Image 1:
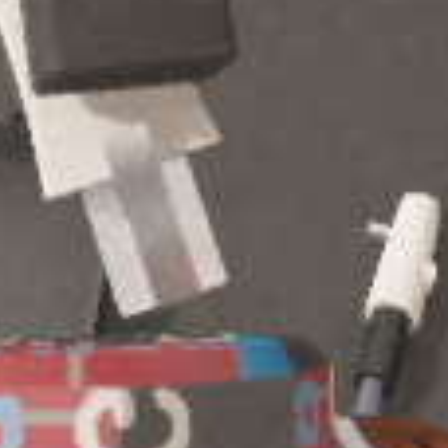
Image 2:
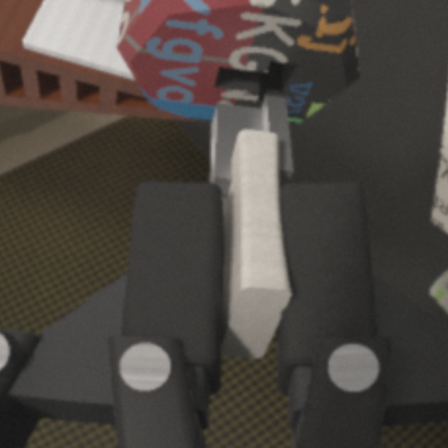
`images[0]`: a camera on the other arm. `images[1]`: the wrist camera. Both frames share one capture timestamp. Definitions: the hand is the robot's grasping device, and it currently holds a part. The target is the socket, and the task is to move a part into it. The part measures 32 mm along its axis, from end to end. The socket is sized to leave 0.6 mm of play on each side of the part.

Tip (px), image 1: (176, 300)
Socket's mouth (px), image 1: (125, 341)
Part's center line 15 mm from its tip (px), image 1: (113, 112)
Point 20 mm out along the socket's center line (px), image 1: (116, 78)
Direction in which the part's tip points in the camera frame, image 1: [0.32, 0.94, -0.14]
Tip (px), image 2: (246, 116)
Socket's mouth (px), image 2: (253, 81)
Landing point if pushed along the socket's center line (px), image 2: (247, 98)
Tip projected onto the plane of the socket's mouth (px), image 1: (178, 339)
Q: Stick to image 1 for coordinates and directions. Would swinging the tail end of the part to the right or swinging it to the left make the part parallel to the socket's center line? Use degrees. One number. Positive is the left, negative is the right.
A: -17
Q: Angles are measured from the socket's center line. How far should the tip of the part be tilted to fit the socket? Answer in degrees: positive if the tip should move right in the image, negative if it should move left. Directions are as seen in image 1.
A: -17°
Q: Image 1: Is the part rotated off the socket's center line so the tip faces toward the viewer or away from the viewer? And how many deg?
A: Away, 1°
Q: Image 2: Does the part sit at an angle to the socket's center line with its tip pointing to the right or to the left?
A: Left
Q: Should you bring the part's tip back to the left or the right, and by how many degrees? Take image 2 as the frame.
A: The right, 2°
